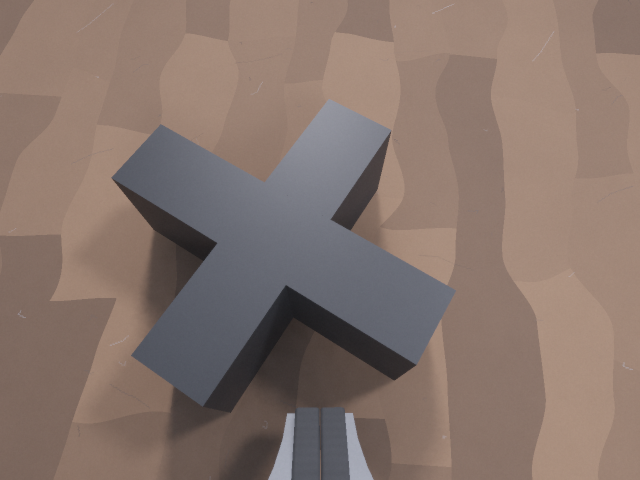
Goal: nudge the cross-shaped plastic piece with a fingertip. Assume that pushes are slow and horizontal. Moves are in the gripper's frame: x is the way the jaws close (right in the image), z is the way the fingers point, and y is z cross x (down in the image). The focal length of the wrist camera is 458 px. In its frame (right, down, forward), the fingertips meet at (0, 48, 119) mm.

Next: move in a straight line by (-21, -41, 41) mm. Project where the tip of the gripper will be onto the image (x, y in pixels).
(250, 223)

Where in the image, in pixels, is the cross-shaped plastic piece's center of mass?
(280, 255)

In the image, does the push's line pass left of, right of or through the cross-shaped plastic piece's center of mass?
Left of it

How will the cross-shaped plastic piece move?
It slides, and turns clockwise by about 20° (seen from above).
